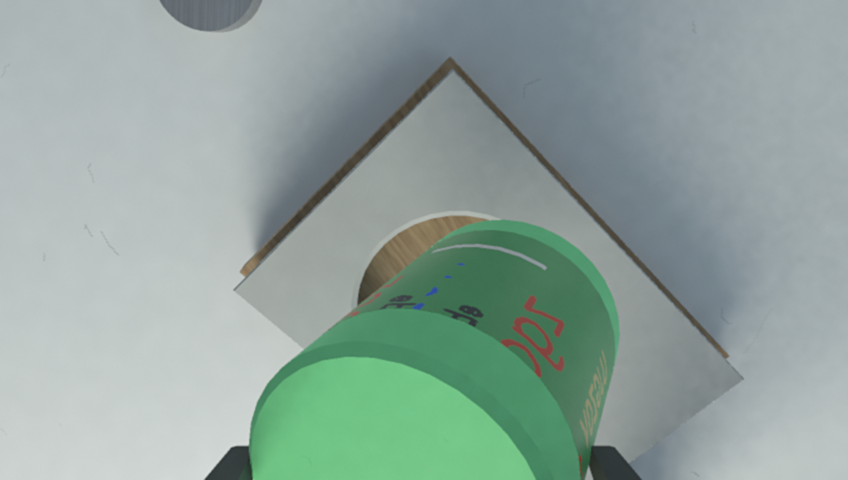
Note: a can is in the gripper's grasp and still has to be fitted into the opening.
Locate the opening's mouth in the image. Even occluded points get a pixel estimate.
x=456, y=311
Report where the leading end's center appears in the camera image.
x=509, y=321
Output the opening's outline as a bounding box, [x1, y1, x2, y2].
[357, 217, 555, 395]
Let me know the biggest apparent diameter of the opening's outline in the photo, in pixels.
199 px
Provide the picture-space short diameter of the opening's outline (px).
179 px
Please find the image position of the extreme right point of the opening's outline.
x=555, y=293
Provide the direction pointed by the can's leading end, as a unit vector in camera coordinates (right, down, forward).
[0.37, -0.30, 0.88]
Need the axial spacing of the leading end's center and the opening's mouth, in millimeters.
42.1 mm
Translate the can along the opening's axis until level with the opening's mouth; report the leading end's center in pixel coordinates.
x=494, y=267
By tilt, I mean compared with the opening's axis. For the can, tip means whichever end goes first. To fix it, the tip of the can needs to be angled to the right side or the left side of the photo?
It needs to be angled to the left side.
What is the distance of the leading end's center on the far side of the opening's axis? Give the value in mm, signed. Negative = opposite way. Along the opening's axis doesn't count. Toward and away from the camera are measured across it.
-14.4
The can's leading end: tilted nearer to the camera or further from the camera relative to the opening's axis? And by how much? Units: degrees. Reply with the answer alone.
Further, 7 deg
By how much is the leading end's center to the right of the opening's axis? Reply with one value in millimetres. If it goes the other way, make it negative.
16.3
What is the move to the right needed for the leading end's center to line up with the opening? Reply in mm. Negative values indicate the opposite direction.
-16.3
